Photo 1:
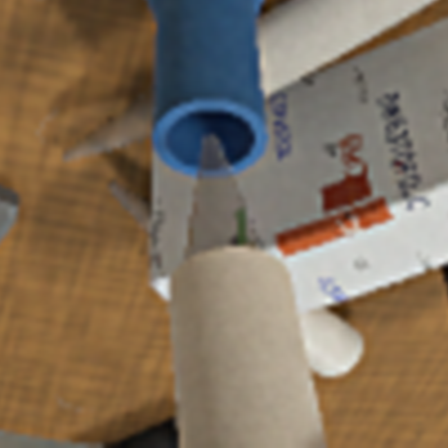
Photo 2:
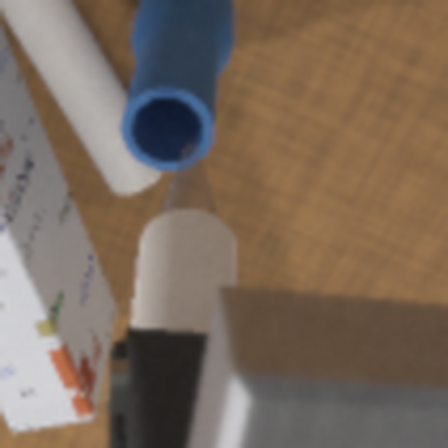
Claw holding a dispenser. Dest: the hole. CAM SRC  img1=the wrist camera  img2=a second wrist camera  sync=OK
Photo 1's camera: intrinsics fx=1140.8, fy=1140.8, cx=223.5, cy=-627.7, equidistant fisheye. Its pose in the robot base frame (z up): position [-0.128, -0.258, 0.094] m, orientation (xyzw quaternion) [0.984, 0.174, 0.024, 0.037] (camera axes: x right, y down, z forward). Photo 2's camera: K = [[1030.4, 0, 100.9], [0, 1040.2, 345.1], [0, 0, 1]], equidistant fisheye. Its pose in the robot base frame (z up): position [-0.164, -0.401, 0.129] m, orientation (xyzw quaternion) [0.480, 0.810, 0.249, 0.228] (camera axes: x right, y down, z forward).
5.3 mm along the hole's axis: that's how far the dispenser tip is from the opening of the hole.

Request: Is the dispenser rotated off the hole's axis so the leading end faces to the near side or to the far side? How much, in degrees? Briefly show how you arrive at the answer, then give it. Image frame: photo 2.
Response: If it were straight, the dispenser would be seen about 28° from end-on
It's seen about 31° from end-on
Its tail end leans 31 - 28 = 3° to the far side, so its leading end points to the near side
So: near side, 3°
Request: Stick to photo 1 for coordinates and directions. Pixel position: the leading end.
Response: (210, 140)
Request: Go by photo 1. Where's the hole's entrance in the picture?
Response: (210, 140)
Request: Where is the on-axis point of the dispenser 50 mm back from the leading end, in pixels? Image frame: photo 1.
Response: (247, 409)
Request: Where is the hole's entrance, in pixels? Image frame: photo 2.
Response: (167, 130)
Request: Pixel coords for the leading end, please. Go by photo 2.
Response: (192, 147)
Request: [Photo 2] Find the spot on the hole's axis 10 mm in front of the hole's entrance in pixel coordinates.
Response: (162, 156)
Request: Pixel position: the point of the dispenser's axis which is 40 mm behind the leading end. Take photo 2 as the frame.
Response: (186, 292)
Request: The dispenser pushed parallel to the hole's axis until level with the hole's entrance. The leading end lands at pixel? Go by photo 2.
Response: (193, 134)
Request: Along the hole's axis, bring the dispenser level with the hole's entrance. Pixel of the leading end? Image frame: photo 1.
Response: (209, 117)
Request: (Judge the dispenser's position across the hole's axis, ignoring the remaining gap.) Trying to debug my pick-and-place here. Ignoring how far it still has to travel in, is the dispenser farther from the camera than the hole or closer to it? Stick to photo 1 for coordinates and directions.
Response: Closer
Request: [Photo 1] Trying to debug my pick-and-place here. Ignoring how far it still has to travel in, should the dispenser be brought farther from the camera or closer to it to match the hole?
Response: Farther
